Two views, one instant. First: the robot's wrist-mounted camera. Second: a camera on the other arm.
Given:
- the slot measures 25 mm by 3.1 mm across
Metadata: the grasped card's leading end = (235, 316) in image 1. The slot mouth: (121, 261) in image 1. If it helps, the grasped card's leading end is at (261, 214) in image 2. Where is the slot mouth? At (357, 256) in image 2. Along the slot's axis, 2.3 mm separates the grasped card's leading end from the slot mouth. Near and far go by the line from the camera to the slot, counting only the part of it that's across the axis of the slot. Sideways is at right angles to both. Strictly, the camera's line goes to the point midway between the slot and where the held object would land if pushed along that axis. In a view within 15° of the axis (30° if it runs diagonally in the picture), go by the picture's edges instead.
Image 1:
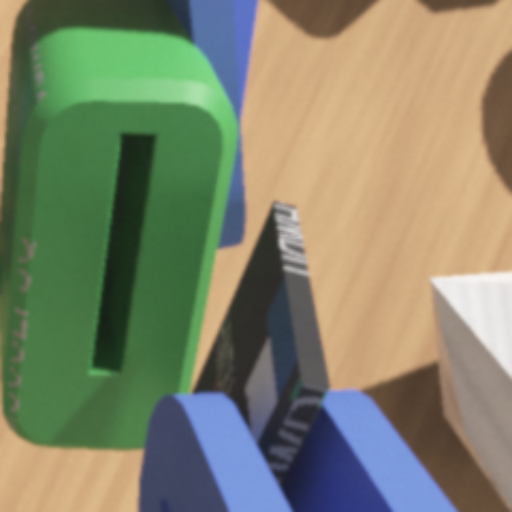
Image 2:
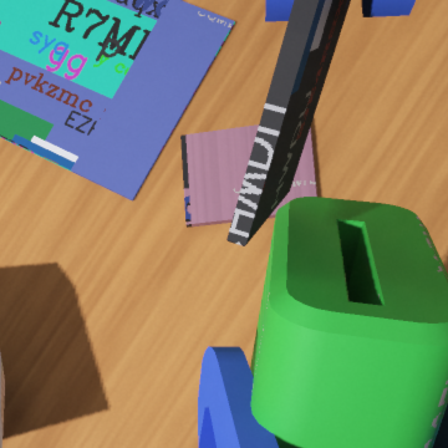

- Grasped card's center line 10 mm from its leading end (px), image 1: (239, 368)
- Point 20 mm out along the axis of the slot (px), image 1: (145, 368)
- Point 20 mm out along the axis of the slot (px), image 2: (402, 64)
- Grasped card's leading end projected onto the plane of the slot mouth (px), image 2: (258, 232)
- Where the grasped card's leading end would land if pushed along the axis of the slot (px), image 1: (231, 304)
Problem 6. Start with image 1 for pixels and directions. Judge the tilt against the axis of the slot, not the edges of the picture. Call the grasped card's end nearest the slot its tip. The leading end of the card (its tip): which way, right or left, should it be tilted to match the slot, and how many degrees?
Left, 7°
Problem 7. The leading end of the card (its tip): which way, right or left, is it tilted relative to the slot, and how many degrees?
Right, 7°
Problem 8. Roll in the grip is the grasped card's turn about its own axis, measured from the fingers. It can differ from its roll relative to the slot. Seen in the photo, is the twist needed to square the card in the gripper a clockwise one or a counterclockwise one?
It's a counterclockwise twist.
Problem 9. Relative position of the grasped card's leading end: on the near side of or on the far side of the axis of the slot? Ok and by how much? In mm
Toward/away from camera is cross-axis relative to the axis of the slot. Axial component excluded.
8.3 mm to the far side
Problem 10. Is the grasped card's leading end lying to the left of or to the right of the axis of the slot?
Right
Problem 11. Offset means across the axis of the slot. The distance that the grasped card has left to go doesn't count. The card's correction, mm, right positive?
-8.6 mm
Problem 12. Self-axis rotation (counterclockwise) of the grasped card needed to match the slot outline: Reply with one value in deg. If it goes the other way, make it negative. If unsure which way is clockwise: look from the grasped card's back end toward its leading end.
11
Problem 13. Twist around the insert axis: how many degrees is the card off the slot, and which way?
11°, clockwise
